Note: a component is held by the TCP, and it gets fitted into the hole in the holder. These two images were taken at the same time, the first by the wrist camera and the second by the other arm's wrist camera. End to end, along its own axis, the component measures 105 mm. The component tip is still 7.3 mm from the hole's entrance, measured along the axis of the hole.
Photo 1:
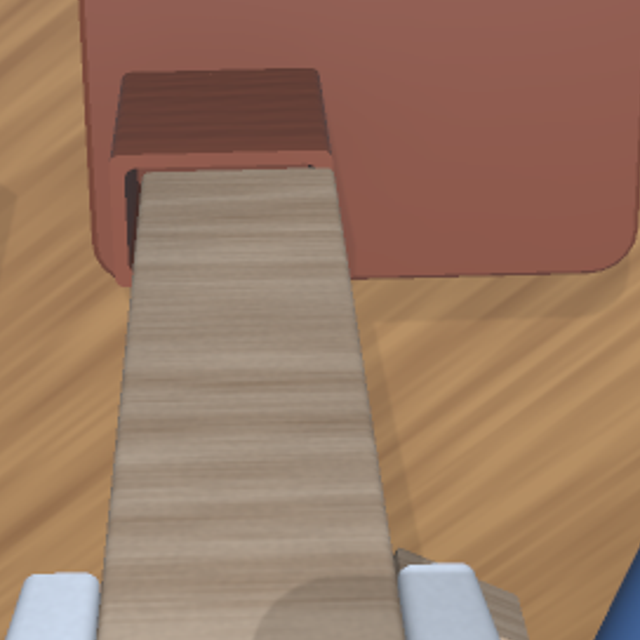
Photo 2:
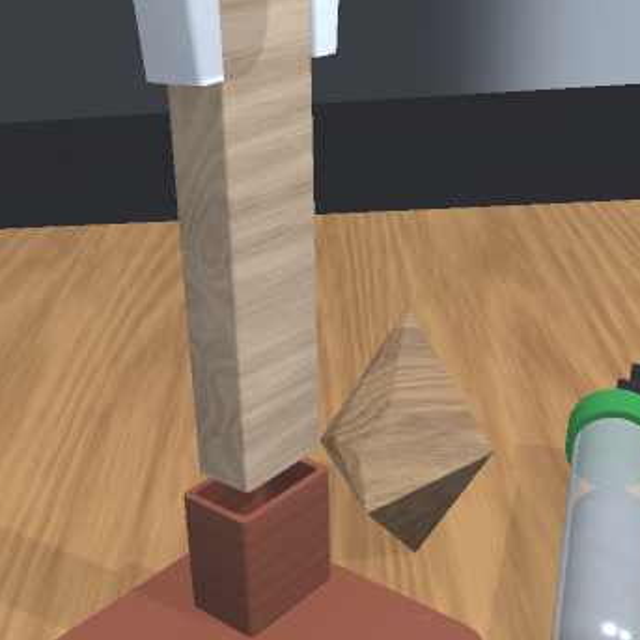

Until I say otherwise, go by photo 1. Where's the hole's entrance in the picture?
(222, 219)

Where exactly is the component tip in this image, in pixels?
(239, 221)

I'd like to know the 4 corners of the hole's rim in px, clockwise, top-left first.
(123, 168), (317, 163), (319, 269), (129, 274)

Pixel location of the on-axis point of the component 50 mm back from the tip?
(245, 463)

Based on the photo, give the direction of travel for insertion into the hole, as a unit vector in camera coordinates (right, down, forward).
[0.00, -0.31, 0.95]

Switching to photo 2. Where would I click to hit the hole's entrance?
(256, 481)

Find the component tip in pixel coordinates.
(260, 459)

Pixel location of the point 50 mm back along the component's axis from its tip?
(247, 215)

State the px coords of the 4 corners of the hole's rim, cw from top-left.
(193, 493), (267, 448), (319, 468), (244, 517)

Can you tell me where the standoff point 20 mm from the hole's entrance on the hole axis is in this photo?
(252, 394)

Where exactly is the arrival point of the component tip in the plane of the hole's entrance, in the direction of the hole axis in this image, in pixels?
(261, 490)

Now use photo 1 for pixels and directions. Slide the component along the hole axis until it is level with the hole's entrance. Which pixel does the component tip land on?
(238, 195)

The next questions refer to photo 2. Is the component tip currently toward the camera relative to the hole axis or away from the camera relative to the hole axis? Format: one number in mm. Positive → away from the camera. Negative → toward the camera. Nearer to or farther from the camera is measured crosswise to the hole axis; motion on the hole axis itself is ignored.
-3.7

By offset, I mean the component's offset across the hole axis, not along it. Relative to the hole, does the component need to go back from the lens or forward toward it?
Back from the lens, 3.7 mm.
